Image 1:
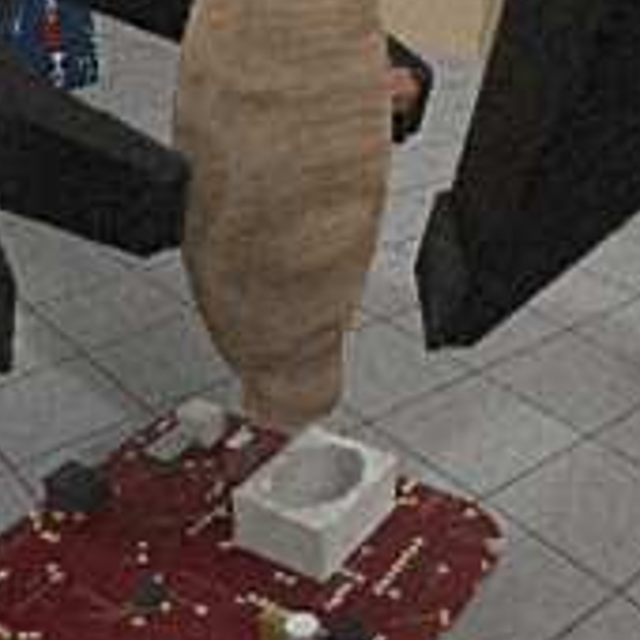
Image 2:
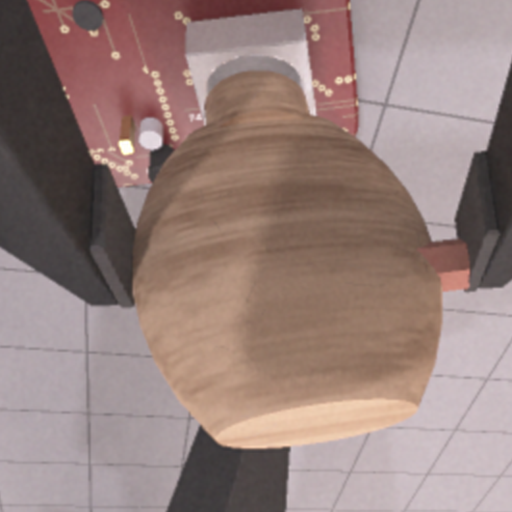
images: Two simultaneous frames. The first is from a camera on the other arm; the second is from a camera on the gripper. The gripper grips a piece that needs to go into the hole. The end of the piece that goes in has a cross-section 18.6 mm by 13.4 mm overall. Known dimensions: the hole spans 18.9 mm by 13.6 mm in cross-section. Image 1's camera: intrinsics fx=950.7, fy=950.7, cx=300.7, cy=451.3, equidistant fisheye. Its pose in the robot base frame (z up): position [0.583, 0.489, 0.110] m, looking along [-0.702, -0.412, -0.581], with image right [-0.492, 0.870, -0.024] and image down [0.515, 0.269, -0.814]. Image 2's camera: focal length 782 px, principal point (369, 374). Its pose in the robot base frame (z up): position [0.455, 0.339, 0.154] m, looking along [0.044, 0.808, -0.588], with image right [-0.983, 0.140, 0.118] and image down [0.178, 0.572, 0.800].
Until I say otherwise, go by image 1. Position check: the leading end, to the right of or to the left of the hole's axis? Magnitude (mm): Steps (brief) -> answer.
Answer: Leading end at (293, 405), hole at (316, 472)
Gap along the axis ≈ 11.2 mm
Pushed straight in, it lands at (295, 462)
Its miss has a component of 20.6 px to the left
Scale that way ≈ 6.03 px/mm
Offset = 20.6 / 6.03 = 3.4 mm
So: Left, 3.4 mm
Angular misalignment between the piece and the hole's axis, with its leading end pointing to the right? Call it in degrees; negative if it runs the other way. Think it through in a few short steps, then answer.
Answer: Leading end at (293, 405)
50 mm back along its center line: (292, 92)
If it were straight, that would be at (283, 98)
The difference has a component of 8.9 px to the right
At about 7.24 px/mm, that's 8.9 / 7.24 = 1.2 mm
Its back end leans asin(1.2 / 50) = 1° that way, so its leading end points to the left
So: -1
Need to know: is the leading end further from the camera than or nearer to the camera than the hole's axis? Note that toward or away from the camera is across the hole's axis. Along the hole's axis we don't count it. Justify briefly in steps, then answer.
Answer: Image 1: leading end at (293, 405), hole at (316, 472)
Image 2: leading end at (255, 102), hole at (254, 89)
Let g be the gap along the axis, d the offset away from image 1's camera, and s the offset to the right in image 1
s ≈ -3.4 mm
In image 1 it looks 10.9 mm out along the axis: 0.8 g + 0.6 d + 0.01 s = 10.9
In image 2 it looks 2.3 mm out along the axis: 0.55 g - 0.56 d + 0.62 s = 2.3
Solving: g = 11.3 mm, d = 3.2 mm
So: Further
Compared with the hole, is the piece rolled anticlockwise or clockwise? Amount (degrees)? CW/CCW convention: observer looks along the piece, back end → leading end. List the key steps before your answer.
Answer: Across its leading end, its midline runs from (264, 394) to (324, 417)
Matched to the hole, that would run from (262, 395) to (326, 416)
So it's rolled about 5° clockwise
So: Clockwise, 5°
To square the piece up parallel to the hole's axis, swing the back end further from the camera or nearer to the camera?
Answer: Nearer
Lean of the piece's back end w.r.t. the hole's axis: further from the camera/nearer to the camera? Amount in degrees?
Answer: Further, 5°
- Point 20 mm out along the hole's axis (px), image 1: (314, 367)
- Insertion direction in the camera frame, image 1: [0.02, 0.81, 0.58]
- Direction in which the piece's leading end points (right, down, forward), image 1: [0.00, 0.86, 0.51]
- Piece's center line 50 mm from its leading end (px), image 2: (293, 295)
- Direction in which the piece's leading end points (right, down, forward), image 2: [-0.20, -0.77, 0.61]
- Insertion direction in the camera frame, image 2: [-0.12, -0.80, 0.59]
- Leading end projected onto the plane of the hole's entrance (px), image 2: (253, 67)
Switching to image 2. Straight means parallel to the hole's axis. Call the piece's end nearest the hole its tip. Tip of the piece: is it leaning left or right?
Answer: Left.
